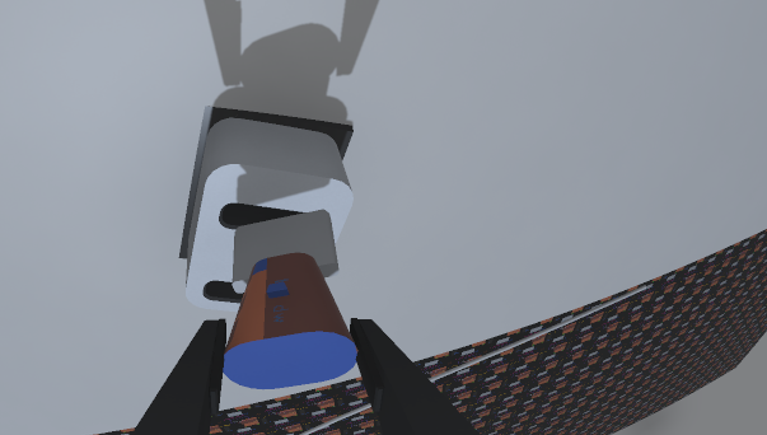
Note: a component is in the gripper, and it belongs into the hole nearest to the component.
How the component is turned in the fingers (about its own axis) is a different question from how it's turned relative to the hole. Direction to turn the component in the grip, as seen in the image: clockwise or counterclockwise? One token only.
clockwise

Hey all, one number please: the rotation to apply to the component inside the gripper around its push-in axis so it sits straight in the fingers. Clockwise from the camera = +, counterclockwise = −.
16°

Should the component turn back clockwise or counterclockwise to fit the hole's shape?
clockwise

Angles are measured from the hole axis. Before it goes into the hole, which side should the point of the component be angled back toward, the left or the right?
It should be angled back toward the left.

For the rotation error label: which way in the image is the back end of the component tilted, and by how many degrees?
Left, 3°

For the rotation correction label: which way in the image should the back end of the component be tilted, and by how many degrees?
Right, 3°

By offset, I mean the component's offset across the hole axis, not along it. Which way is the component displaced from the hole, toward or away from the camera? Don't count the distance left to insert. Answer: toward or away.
toward

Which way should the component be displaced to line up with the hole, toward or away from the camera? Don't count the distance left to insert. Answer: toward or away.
away

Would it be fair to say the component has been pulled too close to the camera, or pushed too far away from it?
pulled

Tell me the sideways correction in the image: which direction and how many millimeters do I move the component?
Left, 2.8 mm

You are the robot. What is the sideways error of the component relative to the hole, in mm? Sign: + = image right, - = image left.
+2.8 mm

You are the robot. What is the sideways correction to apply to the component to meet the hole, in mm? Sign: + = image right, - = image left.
-2.8 mm
